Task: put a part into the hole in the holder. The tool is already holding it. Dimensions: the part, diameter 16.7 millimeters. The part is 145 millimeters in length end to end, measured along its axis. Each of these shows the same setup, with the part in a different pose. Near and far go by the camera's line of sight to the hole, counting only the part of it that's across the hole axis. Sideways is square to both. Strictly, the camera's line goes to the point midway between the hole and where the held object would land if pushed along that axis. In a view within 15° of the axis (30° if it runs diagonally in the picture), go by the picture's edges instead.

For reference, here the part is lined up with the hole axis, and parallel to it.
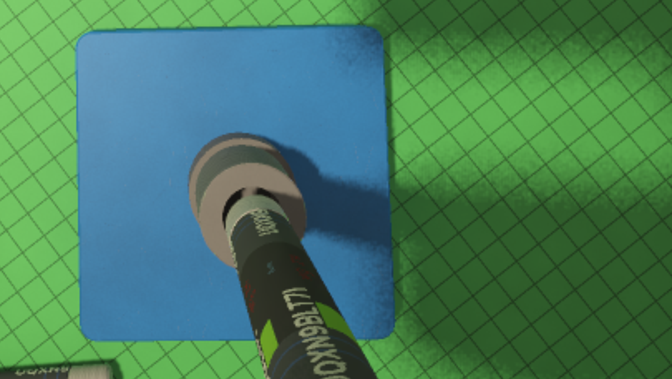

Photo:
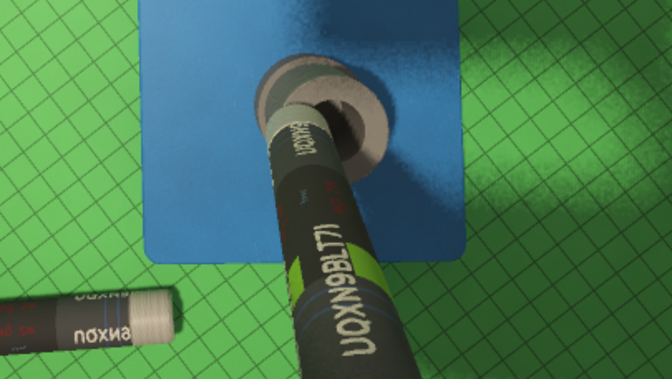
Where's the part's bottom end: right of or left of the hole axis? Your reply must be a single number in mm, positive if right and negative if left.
-10.3

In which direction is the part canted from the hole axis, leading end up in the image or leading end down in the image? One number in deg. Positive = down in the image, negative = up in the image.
-9

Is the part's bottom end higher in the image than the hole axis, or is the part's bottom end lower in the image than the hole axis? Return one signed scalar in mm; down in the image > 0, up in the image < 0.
-0.1

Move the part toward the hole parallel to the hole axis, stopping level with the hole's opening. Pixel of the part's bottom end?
(295, 130)

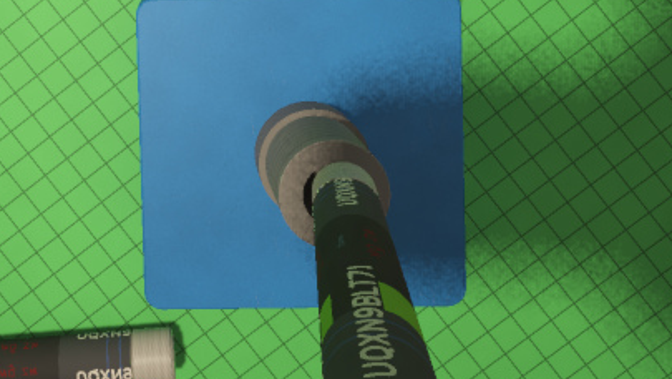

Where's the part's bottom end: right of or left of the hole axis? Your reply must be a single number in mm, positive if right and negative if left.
2.0

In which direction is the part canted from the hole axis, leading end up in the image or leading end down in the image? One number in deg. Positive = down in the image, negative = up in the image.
1

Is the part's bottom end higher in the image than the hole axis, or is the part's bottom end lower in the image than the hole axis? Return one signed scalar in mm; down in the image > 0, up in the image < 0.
-1.6

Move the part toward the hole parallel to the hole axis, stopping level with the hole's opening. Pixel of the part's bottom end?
(342, 189)
